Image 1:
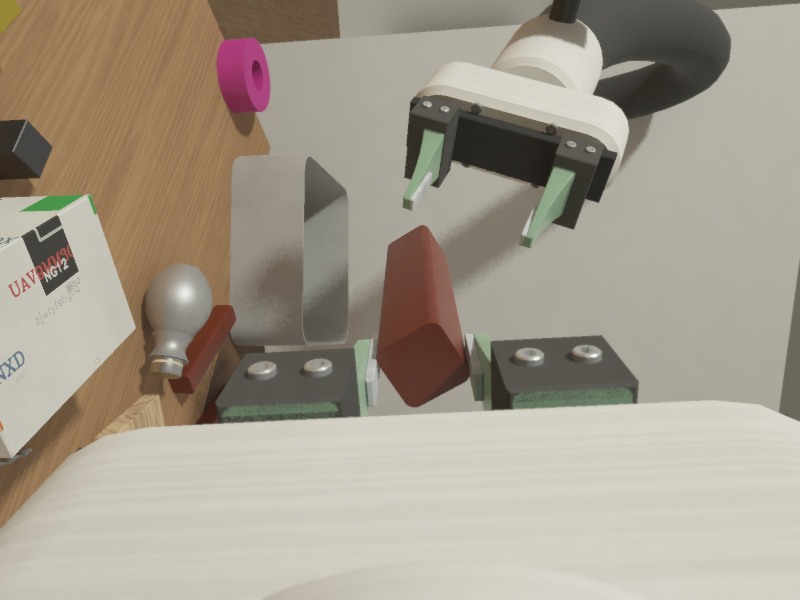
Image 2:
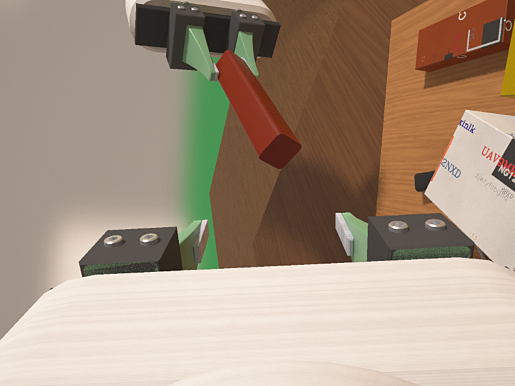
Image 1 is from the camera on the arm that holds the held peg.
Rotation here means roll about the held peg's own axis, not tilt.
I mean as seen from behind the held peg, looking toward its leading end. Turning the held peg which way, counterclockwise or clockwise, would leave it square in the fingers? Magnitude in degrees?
28° clockwise

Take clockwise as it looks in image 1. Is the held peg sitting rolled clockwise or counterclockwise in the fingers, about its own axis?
Counterclockwise
